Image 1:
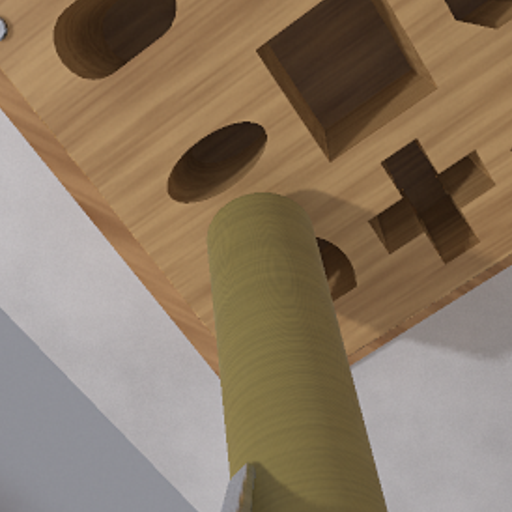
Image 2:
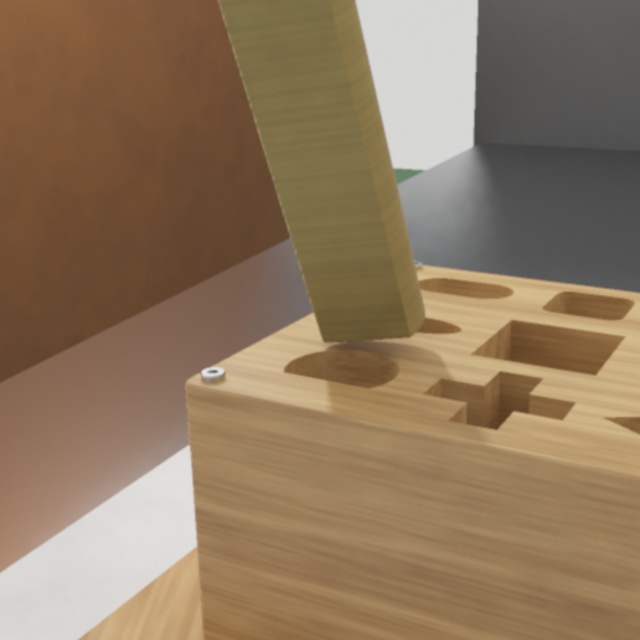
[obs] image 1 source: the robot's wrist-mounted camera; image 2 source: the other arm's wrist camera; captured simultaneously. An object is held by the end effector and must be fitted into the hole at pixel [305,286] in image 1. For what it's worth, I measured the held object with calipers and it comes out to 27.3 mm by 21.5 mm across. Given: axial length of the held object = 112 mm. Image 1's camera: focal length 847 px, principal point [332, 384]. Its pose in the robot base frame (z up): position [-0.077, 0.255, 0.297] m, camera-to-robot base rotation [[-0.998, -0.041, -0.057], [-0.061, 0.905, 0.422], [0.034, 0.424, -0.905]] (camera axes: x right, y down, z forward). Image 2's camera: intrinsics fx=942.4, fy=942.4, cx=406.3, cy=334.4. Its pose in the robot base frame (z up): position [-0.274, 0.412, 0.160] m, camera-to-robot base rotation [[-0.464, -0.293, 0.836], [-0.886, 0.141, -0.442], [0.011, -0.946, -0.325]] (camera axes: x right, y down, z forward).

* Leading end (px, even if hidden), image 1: [260, 238]
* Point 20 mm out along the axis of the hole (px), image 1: [305, 311]
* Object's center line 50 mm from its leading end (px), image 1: [284, 370]
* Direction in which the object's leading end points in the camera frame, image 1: [-0.16, -0.68, 0.71]
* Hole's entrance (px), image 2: [341, 369]
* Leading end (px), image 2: [373, 323]
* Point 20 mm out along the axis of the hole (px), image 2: [340, 289]
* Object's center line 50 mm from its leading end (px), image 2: [325, 143]
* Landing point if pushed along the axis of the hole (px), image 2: [373, 345]
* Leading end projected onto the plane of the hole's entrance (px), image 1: [261, 232]
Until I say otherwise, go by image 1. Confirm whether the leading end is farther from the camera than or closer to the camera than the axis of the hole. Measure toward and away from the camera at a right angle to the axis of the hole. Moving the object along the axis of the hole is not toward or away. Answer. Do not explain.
Closer
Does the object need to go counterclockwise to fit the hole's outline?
No
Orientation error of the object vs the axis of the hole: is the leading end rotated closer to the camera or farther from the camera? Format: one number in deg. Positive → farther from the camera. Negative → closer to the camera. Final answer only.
-18
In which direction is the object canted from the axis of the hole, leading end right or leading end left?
Left
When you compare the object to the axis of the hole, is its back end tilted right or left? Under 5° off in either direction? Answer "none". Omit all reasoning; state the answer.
Right
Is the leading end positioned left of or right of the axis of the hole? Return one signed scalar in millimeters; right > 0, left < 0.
-12.4
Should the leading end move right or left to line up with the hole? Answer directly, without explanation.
Right
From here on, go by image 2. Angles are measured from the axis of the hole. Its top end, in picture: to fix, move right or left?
right
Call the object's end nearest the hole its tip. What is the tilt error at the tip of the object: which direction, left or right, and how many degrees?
Right, 13°
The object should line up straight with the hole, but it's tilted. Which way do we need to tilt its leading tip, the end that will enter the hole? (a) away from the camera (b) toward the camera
b
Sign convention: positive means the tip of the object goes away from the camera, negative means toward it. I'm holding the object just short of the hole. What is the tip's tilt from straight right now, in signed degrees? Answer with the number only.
16
